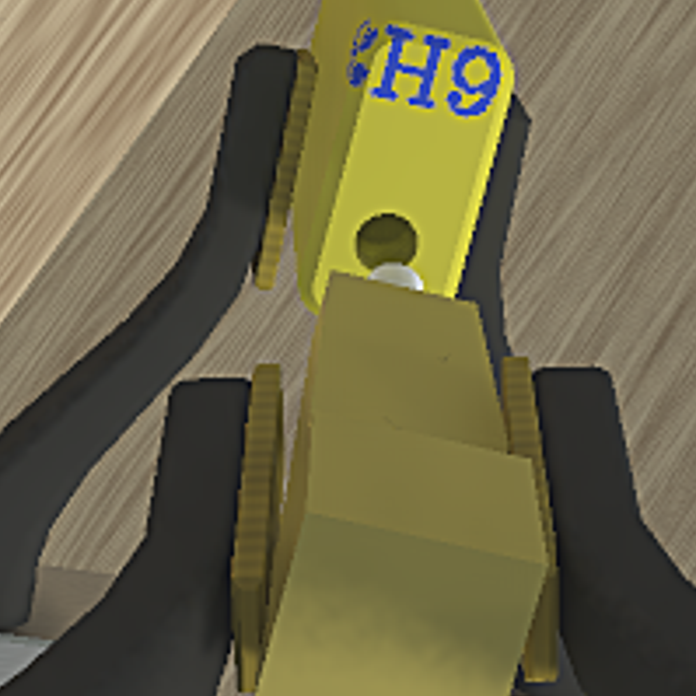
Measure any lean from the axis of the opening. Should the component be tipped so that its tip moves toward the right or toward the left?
Its tip should move toward the left.
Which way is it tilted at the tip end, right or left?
right
